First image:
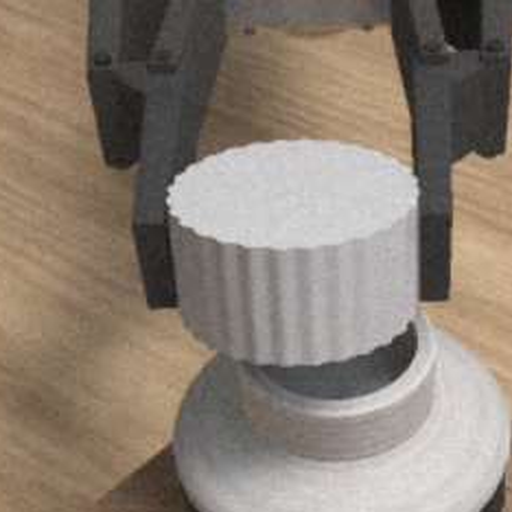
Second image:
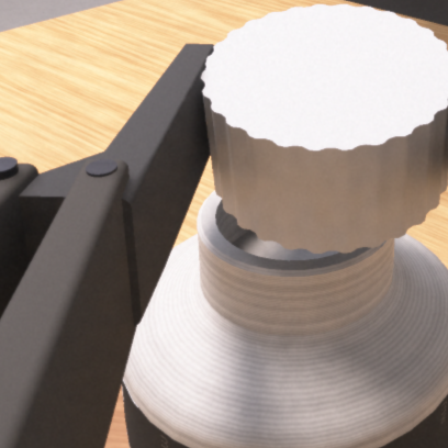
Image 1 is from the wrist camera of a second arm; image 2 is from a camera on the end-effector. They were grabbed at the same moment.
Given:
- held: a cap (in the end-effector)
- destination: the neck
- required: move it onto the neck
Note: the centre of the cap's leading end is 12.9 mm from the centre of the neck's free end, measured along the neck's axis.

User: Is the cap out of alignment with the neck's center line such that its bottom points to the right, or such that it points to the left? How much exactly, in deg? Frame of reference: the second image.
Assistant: 2° right

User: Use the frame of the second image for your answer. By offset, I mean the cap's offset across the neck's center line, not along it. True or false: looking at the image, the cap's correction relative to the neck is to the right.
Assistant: False

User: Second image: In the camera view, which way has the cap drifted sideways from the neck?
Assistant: To the right

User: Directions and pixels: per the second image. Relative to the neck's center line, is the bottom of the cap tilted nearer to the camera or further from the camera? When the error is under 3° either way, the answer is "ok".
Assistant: Further

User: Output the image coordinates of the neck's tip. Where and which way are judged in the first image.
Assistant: (336, 341)

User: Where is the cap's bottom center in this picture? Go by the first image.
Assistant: (298, 302)

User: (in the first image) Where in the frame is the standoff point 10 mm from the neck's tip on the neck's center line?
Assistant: (334, 310)

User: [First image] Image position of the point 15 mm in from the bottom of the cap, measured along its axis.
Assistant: (296, 243)

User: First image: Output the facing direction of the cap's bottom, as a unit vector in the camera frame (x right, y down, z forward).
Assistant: [0.02, 0.77, 0.63]

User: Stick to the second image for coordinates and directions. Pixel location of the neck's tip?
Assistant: (297, 210)

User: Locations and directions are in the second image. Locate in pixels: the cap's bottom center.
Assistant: (332, 163)

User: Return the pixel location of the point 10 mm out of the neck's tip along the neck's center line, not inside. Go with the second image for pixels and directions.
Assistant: (297, 173)

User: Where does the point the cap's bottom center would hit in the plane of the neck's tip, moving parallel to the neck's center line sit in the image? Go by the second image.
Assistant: (331, 210)

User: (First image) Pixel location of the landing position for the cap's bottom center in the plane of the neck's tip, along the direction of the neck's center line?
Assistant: (302, 343)
